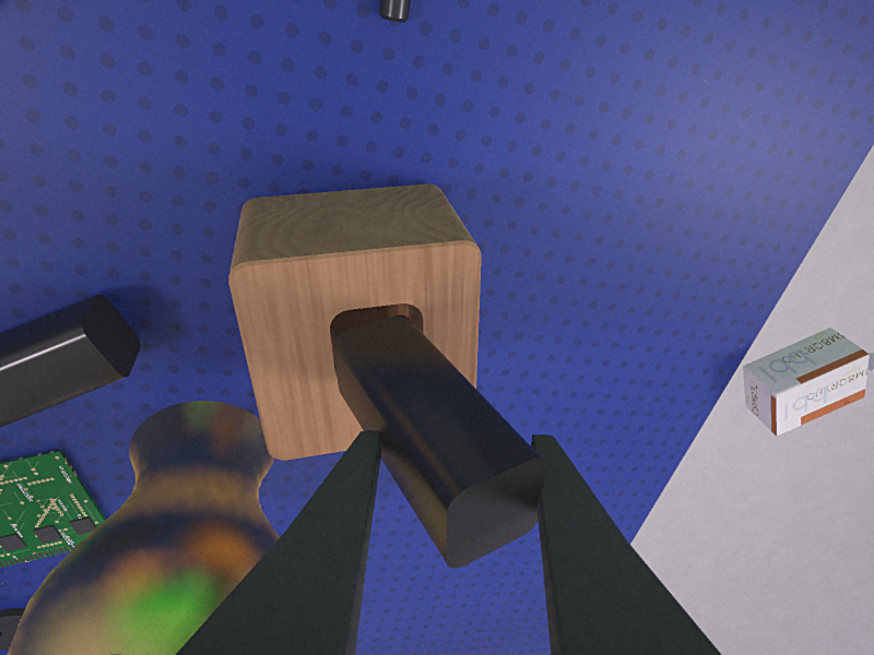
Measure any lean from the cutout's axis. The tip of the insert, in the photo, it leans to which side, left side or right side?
left
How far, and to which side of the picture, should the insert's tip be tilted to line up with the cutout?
16.3° to the right
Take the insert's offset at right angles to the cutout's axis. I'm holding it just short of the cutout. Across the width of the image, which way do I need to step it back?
To the right.
